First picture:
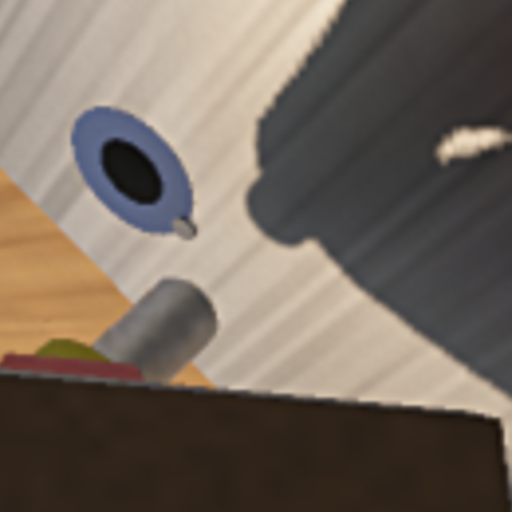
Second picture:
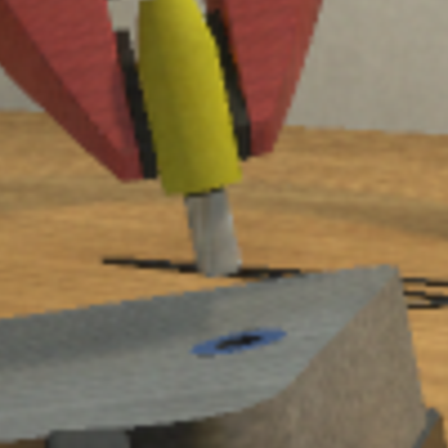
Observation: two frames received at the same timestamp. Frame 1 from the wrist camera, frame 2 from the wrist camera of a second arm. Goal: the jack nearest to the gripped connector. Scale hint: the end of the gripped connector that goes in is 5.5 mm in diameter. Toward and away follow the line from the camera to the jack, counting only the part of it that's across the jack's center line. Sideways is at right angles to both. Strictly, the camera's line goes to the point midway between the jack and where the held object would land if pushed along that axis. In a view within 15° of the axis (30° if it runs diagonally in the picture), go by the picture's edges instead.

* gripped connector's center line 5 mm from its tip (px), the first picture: [149, 344]
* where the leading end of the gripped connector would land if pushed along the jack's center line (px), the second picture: [231, 327]
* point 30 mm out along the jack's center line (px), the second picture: [188, 91]
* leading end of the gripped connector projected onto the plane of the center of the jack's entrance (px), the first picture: [249, 246]
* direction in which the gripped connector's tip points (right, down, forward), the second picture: [0.20, 0.97, 0.11]

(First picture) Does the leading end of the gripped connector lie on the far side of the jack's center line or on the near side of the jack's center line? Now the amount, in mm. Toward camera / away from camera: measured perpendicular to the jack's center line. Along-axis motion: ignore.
near side, 4.3 mm

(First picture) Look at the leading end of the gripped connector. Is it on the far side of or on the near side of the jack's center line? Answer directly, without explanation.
near side

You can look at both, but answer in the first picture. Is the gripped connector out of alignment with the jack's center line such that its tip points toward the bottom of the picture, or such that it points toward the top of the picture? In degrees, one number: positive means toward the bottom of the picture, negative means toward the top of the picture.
0.3
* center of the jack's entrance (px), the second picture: [238, 342]
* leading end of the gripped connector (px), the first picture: [193, 302]
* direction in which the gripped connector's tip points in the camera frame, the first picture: [0.66, -0.57, 0.49]
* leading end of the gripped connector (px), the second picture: [221, 273]
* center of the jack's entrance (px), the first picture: [131, 171]
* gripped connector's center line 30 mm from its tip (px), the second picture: [172, 35]
